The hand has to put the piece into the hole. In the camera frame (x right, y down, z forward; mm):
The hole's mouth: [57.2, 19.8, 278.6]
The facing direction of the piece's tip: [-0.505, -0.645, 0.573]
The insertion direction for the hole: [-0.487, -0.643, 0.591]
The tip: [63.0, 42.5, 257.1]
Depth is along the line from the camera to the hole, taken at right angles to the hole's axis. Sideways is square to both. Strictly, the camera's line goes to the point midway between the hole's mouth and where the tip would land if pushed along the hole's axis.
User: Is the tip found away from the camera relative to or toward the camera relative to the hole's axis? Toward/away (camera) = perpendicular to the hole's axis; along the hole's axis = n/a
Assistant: Toward
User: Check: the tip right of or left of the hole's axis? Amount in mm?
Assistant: 8.5 mm left
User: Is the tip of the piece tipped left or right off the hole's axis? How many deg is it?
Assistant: 1 deg left
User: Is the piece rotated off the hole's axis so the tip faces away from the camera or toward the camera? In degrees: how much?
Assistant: 1 deg toward
